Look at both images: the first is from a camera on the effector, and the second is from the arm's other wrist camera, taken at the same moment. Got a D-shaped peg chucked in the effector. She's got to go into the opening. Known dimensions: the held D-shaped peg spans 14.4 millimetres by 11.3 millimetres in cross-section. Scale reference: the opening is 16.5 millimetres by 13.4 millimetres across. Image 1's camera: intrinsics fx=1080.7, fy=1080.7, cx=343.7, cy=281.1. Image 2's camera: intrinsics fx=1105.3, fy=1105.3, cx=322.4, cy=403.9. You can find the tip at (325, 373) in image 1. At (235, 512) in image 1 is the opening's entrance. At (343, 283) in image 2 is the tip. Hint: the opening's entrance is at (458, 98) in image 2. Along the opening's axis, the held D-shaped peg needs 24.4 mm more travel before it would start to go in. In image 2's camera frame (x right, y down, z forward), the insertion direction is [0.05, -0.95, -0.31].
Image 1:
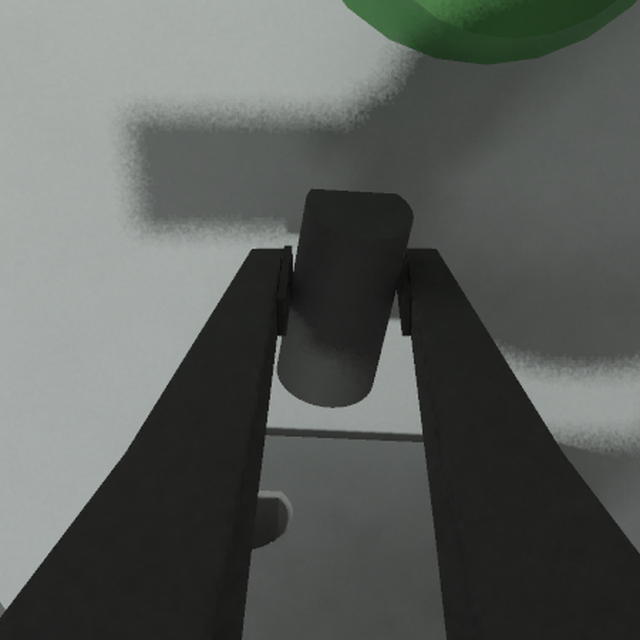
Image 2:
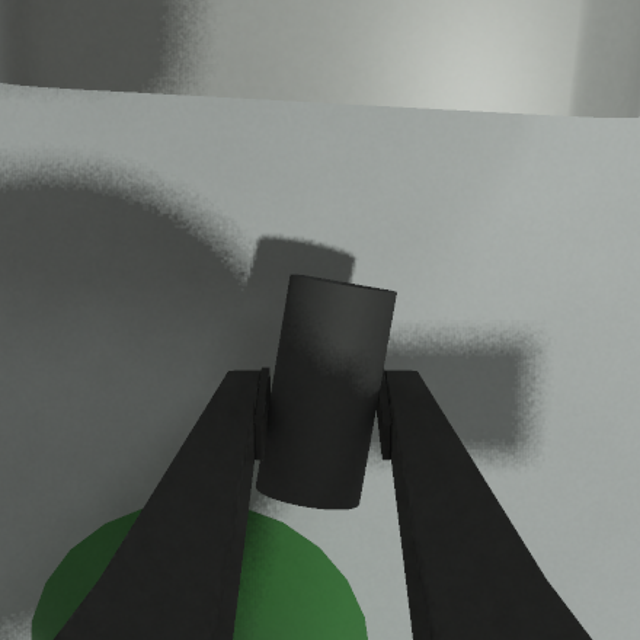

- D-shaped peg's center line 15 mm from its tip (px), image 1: (342, 293)
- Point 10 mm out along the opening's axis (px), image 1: (236, 460)
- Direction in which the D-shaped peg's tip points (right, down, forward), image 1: [-0.17, 0.80, 0.58]
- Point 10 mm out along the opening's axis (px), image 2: (451, 180)
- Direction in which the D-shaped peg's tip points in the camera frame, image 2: [0.17, -0.98, -0.15]
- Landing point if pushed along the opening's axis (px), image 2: (355, 92)
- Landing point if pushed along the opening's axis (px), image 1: (318, 506)

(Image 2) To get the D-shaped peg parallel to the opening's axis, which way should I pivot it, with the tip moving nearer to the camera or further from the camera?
Nearer

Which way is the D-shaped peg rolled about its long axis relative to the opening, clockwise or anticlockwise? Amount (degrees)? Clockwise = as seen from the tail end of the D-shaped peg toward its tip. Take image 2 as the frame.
10.2 deg anticlockwise

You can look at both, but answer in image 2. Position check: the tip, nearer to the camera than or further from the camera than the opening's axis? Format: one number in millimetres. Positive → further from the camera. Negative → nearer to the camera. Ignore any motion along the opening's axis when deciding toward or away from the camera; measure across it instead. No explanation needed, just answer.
1.4

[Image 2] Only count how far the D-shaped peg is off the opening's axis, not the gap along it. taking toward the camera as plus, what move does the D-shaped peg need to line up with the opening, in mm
+1.4 mm

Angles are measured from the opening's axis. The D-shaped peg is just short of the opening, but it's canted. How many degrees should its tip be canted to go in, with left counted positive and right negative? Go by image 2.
+5.8°

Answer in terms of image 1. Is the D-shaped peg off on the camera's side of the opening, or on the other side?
the other side
